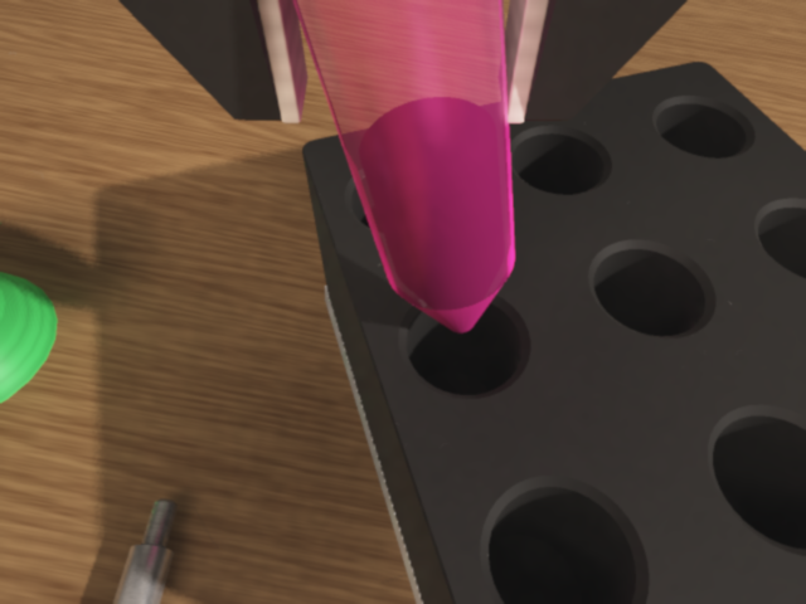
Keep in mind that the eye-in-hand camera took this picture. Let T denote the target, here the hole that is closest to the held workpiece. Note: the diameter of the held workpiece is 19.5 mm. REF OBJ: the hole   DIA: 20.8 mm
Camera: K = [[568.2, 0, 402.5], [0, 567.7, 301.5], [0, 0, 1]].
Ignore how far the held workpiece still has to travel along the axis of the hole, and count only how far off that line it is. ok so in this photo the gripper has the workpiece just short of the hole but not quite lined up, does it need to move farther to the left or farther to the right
farther to the right
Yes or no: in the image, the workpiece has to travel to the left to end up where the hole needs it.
No
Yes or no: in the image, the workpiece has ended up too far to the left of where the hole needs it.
Yes
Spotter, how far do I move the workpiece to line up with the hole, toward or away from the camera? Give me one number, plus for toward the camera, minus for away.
+1.5 mm
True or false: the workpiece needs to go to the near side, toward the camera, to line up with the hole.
True
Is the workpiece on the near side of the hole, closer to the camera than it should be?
No
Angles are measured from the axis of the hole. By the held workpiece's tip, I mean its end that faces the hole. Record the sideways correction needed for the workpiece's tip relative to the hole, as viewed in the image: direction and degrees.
Left, 11°
